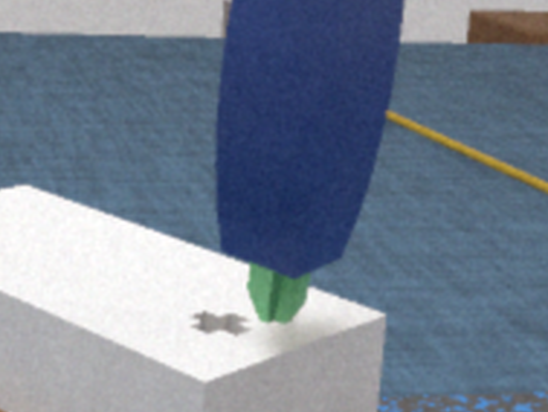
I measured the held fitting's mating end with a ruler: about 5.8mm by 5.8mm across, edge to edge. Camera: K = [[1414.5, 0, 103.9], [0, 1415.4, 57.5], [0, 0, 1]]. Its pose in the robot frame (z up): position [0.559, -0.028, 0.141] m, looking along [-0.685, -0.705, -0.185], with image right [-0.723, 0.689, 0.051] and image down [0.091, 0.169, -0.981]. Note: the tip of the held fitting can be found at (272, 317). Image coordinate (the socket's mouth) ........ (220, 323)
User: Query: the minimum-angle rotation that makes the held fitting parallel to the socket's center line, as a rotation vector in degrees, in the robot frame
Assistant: [5, 0, 0]
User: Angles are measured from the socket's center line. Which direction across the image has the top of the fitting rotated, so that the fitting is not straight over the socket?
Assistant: Right
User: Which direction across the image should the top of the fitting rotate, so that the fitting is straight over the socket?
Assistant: Left
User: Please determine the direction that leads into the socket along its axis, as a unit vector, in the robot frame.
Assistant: [0.00, 0.00, -1.00]
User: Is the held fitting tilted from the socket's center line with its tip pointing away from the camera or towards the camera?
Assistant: Away
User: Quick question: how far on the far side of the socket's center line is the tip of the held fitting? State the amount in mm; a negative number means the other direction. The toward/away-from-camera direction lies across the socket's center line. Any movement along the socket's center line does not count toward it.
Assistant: -2.1
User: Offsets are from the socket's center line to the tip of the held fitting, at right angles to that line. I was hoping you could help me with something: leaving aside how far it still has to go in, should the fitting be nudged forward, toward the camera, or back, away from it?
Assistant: back
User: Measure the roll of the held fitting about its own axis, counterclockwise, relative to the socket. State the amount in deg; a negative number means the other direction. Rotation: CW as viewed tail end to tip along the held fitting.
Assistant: 8
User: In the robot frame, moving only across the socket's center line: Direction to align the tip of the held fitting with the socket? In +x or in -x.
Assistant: +x
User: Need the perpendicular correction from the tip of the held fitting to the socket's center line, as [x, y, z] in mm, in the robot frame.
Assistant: [1.6, -5.3, 0.0]
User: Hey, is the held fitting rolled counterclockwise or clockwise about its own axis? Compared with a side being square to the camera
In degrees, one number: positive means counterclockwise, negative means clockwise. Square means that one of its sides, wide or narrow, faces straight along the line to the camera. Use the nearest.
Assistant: -29
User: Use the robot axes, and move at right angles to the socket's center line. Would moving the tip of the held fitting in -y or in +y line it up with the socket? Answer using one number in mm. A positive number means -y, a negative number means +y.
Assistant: 5.3
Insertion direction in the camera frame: [-0.05, 0.98, 0.18]
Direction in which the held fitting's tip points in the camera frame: [-0.11, 0.96, 0.24]
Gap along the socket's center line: 1.9 mm
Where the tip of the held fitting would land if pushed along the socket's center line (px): (271, 335)
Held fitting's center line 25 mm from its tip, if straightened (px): (291, 69)
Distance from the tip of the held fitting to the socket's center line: 5.5 mm
